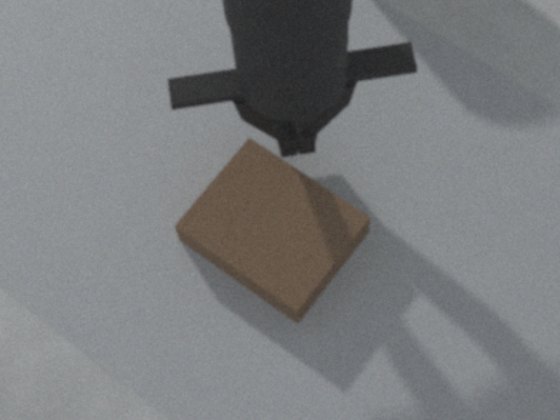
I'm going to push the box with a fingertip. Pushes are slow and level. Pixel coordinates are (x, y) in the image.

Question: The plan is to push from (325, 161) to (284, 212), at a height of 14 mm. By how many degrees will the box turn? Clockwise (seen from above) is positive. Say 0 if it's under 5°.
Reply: 0
